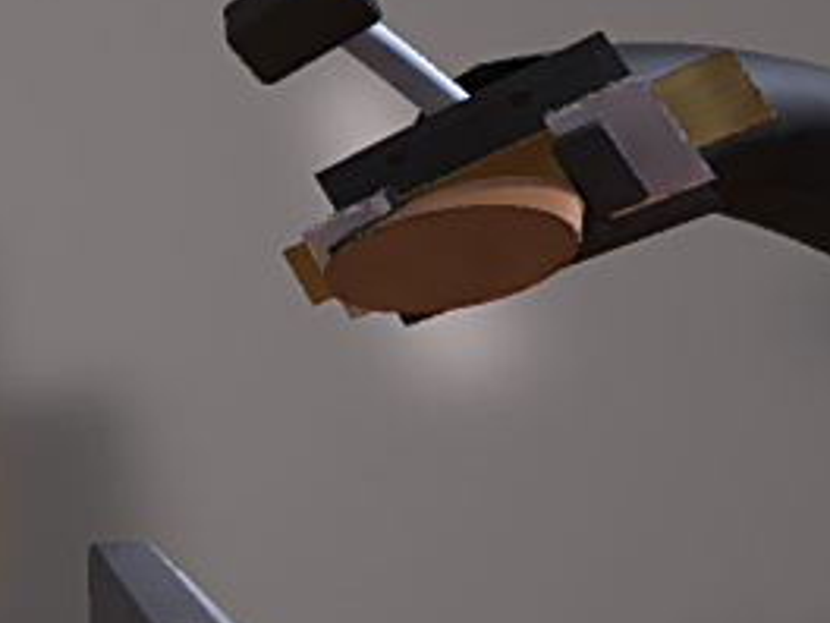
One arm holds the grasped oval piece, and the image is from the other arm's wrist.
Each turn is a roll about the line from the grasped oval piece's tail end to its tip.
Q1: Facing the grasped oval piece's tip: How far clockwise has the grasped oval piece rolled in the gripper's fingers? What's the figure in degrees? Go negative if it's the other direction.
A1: 12
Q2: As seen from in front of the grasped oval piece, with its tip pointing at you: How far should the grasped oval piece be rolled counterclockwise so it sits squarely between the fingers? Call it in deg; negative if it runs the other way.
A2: 12
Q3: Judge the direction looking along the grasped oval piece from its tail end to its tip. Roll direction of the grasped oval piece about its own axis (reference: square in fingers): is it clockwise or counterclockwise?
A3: Counterclockwise
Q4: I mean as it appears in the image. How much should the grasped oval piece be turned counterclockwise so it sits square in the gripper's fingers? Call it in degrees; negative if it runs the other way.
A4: 12
